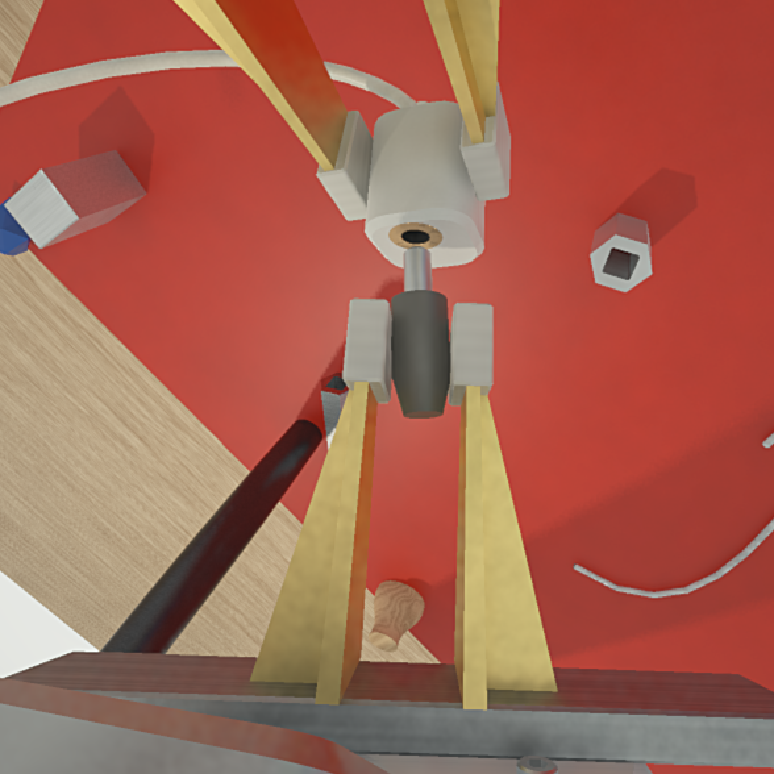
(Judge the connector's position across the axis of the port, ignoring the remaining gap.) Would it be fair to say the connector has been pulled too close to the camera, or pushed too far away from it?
pulled

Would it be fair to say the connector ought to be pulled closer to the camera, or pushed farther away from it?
pushed

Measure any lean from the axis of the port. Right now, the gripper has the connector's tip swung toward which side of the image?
Left
